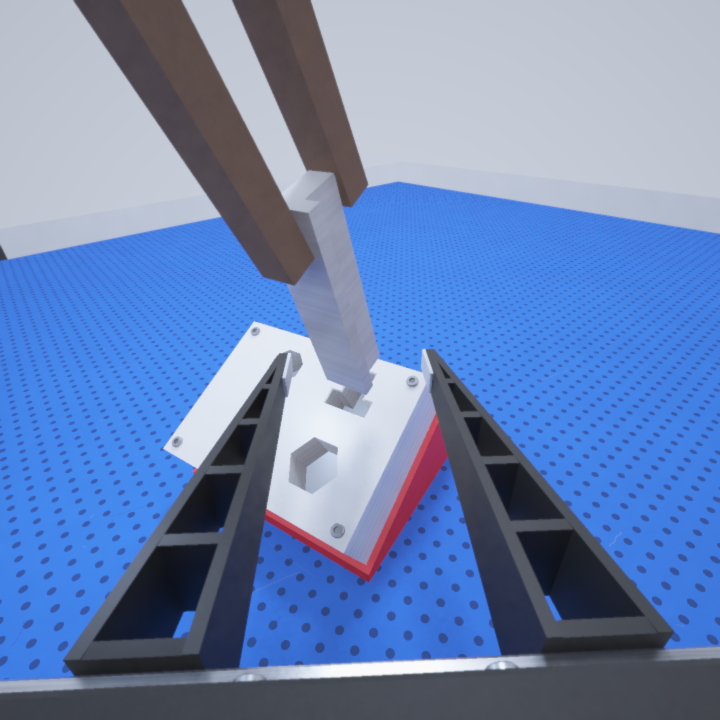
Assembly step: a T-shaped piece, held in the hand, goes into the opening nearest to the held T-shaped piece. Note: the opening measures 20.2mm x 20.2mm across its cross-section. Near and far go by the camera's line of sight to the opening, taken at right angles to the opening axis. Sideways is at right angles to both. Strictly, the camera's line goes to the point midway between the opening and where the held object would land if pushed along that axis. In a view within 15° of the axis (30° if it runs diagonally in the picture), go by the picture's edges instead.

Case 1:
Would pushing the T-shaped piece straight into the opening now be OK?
Not yet. Swing the T-shaped piece's rear end 8° left and 4° toward the camera, pivoting on its tip. Shift the T-shaped piece 0.006 m left and 0.008 m away from the camera. Then slide it straight in.
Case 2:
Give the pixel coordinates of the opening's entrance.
x=354, y=389
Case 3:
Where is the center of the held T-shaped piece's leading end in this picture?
x=358, y=369
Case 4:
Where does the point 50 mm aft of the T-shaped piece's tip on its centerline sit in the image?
x=324, y=261
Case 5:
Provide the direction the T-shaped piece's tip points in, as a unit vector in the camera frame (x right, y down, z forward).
[0.19, 0.64, 0.74]
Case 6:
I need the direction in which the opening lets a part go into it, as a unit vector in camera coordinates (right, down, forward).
[0.28, 0.53, 0.80]
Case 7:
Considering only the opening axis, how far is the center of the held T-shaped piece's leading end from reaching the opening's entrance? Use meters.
0.023 m
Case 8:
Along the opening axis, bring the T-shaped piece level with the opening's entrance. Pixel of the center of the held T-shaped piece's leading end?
x=374, y=397
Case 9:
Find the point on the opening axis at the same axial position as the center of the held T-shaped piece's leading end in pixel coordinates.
x=337, y=362
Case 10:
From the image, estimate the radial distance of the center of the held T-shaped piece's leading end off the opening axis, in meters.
0.010 m
